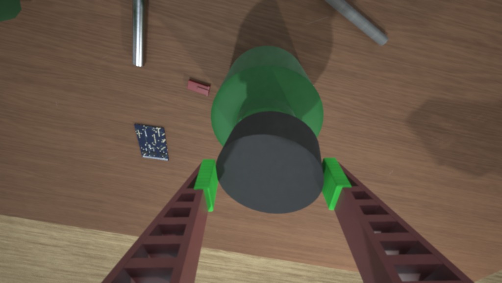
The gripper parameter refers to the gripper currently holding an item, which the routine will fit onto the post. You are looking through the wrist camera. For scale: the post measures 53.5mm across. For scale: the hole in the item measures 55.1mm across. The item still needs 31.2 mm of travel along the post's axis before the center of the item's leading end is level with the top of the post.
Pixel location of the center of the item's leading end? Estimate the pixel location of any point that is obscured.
[271, 152]

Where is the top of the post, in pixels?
[266, 136]

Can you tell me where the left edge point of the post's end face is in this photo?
[235, 137]

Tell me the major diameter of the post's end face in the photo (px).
63 px

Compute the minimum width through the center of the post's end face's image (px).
52 px

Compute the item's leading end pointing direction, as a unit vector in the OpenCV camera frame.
[0.20, -0.56, 0.80]

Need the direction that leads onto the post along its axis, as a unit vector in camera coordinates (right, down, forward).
[0.06, -0.57, 0.82]

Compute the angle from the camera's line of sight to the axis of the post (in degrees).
33.4°

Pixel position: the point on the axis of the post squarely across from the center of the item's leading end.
[266, 161]

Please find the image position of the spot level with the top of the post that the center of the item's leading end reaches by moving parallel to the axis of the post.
[270, 127]

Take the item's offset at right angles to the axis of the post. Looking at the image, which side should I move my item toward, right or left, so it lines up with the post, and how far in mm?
Left, 4 mm

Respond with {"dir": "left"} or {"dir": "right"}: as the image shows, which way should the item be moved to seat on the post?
{"dir": "left"}

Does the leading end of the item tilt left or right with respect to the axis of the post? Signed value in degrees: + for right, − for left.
8.2

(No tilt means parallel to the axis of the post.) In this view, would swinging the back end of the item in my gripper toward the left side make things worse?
Yes

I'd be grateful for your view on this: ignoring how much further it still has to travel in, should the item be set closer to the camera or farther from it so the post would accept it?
farther
